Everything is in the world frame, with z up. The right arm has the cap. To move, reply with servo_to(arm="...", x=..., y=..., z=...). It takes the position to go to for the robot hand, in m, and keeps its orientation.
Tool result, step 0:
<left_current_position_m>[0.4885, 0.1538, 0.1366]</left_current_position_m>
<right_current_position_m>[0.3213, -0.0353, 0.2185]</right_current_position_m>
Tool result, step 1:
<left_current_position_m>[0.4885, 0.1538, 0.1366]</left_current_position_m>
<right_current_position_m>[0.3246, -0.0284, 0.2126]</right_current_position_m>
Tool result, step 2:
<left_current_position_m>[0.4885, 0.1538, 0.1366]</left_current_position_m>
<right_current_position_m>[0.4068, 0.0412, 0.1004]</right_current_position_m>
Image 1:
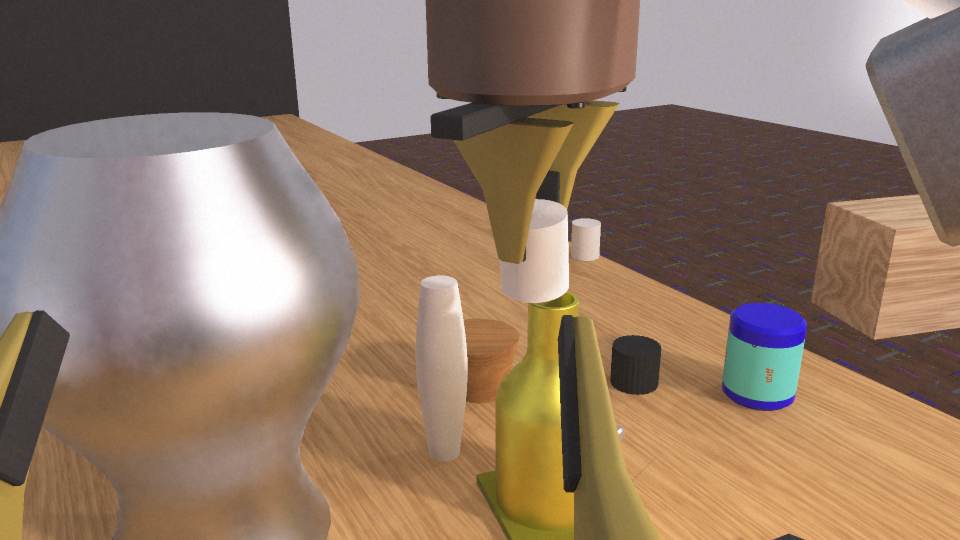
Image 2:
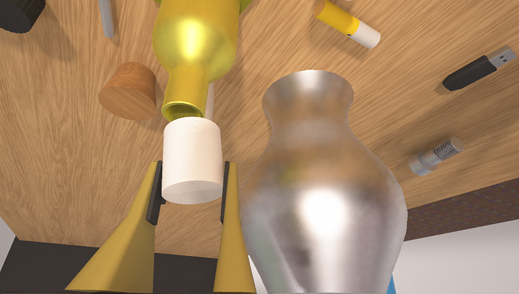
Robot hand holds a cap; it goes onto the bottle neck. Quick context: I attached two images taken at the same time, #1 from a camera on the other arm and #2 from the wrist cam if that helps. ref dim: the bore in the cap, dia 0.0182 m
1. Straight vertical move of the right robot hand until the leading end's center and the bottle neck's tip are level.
servo_to(arm="right", x=0.4068, y=0.0412, z=0.0954)
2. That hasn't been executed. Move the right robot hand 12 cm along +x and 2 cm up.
servo_to(arm="right", x=0.5268, y=0.0412, z=0.1204)
